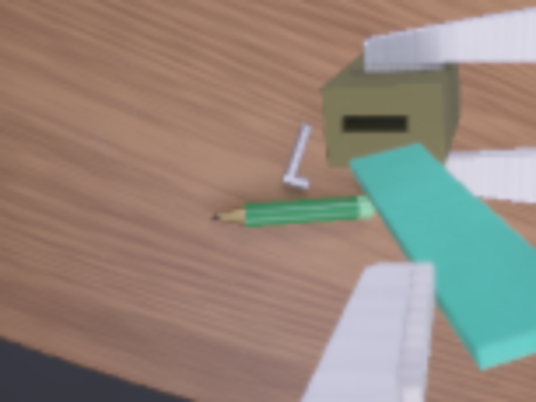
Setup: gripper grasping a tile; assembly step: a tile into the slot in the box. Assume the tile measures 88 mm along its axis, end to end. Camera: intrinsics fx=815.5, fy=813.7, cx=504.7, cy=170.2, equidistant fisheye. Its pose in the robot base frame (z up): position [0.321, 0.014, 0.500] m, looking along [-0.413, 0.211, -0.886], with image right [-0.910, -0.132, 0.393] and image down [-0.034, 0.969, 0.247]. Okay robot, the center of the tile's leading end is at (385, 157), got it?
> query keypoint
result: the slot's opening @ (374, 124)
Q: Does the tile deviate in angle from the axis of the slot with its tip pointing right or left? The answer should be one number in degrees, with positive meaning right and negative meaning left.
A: -20
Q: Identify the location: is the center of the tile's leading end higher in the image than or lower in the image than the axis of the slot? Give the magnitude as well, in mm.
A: 0 mm
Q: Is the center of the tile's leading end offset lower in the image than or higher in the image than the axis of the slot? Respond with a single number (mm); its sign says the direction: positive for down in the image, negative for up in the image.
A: 0
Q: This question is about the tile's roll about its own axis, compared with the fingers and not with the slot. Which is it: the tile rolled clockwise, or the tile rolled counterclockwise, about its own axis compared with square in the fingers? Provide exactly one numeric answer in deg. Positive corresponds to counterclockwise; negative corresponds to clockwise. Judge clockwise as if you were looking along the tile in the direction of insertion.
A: 8
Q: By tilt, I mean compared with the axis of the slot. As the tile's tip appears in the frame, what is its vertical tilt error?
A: Tip tilted down
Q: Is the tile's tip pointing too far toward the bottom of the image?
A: Yes
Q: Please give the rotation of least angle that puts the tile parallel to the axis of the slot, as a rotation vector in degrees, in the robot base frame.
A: [-5, 20, 0]
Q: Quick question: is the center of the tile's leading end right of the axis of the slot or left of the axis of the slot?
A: right
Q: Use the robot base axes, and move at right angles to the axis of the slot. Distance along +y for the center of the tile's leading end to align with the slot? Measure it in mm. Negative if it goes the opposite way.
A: 1
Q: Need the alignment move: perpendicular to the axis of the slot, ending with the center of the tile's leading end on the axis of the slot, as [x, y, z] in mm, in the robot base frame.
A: [6.9, 1.3, -3.1]
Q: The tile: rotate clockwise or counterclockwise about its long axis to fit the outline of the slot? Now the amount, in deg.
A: clockwise, 8°
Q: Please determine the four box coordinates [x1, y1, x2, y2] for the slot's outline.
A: [340, 114, 408, 133]
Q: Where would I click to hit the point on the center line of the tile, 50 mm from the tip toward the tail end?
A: (449, 233)
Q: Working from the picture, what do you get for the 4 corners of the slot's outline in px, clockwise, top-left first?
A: (340, 116), (407, 114), (408, 132), (341, 133)
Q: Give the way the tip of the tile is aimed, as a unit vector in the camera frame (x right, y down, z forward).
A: [-0.33, -0.24, 0.91]
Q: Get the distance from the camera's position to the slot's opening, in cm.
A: 20.2 cm
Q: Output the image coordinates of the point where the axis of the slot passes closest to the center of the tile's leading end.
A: (349, 159)
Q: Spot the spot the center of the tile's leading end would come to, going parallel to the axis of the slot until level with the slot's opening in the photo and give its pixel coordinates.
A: (404, 123)
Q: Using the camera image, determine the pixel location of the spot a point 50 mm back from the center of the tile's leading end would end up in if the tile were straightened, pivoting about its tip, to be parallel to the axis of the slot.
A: (333, 249)
